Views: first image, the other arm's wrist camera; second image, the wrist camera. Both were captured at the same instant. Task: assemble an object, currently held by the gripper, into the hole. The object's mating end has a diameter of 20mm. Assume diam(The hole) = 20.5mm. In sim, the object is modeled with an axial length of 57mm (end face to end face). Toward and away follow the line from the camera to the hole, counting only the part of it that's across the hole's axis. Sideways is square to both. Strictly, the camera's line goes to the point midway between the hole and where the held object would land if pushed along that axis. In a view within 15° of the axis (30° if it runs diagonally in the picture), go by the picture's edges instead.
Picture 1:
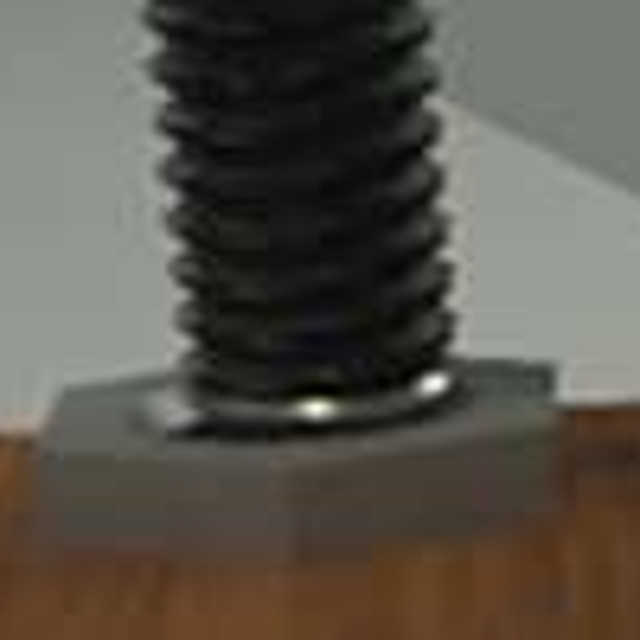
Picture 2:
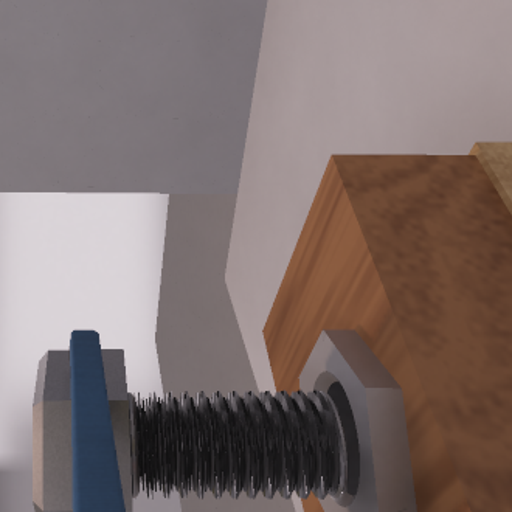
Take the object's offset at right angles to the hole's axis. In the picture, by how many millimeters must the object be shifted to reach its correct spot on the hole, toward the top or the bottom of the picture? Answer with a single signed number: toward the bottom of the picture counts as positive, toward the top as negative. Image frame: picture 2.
-1.2 mm

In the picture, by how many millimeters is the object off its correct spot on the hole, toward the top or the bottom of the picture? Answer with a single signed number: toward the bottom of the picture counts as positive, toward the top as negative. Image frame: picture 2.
+1.2 mm

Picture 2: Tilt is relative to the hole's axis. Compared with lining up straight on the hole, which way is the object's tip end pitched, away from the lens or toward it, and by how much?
Toward the lens, 3°

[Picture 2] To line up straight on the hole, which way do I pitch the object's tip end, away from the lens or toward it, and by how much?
Away from the lens, 3°

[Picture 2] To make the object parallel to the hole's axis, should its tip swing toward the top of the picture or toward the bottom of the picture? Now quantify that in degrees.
down, 1 degree

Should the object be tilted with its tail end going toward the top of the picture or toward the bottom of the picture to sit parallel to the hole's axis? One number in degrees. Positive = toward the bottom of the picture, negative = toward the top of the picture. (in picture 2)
-1

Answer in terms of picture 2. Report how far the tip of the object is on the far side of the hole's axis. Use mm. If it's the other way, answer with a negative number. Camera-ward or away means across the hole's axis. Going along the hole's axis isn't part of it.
-1.0

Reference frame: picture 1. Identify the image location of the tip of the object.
(322, 391)

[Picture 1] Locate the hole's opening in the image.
(301, 404)

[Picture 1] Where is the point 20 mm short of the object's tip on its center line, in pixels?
(294, 84)

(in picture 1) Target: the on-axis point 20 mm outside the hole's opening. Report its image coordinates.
(276, 95)

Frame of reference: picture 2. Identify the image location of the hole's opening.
(333, 436)

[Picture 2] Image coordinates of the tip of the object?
(332, 443)

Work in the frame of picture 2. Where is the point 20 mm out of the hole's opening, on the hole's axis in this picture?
(231, 435)

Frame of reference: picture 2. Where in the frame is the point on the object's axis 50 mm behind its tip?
(75, 443)

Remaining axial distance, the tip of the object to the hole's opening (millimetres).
0.7 mm

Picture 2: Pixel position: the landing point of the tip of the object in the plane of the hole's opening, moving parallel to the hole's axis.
(336, 443)

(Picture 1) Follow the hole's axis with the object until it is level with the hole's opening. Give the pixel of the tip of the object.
(323, 401)

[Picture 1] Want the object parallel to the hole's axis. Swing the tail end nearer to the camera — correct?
no

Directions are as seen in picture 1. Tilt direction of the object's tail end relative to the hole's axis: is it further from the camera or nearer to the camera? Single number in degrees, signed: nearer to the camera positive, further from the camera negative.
+3
